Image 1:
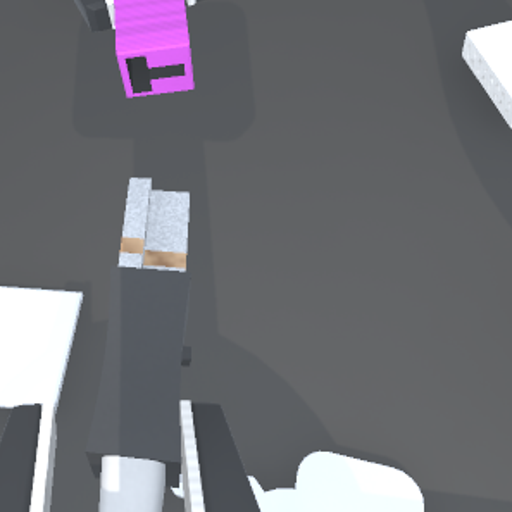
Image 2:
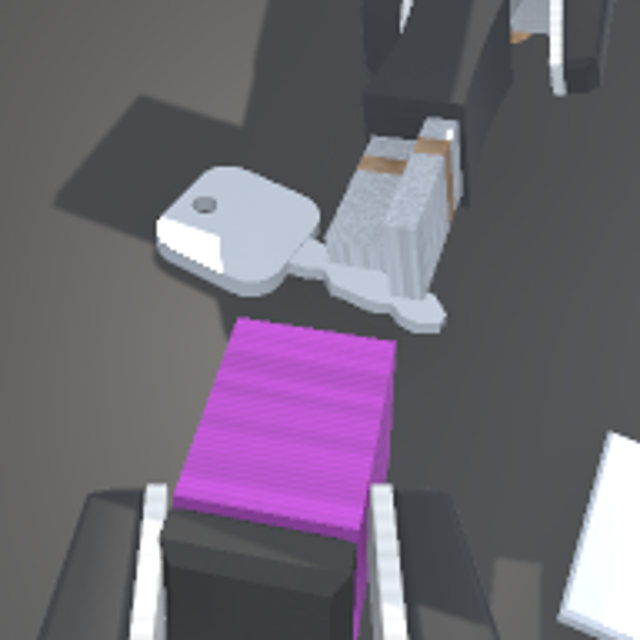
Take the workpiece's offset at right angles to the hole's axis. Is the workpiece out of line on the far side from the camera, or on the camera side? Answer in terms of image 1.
On the far side from the camera, 5 mm.

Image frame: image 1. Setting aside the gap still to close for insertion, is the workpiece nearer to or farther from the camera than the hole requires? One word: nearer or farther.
farther

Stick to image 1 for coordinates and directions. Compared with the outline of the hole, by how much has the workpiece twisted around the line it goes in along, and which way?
Clockwise, 6°.

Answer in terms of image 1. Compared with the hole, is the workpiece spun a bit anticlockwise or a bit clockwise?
clockwise

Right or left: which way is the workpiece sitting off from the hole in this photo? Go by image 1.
left

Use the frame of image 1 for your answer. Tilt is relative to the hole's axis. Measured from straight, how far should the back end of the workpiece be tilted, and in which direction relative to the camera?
5°, away from the camera

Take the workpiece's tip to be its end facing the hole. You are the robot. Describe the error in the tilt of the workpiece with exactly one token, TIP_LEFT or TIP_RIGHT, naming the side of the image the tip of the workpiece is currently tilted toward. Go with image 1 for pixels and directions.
TIP_RIGHT

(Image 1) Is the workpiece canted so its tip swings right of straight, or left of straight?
Right
